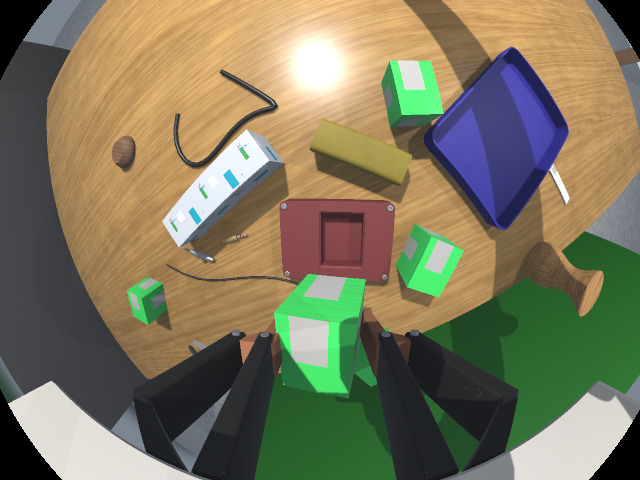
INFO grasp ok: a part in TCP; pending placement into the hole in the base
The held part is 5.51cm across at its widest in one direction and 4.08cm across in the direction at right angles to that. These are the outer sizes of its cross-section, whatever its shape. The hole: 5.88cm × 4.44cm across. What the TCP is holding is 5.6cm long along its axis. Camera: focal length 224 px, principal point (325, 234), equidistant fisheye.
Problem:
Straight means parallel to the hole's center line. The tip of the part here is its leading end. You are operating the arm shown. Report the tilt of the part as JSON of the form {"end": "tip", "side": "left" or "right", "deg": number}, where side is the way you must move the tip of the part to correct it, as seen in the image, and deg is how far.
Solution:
{"end": "tip", "side": "left", "deg": 9}
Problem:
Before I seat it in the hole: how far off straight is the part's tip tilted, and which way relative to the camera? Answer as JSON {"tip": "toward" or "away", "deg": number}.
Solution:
{"tip": "away", "deg": 4}
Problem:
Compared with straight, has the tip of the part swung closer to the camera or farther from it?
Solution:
farther
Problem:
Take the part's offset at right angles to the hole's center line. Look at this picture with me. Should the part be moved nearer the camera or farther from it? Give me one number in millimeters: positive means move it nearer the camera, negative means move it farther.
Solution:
+26.9 mm
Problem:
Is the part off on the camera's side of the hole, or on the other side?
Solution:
the other side
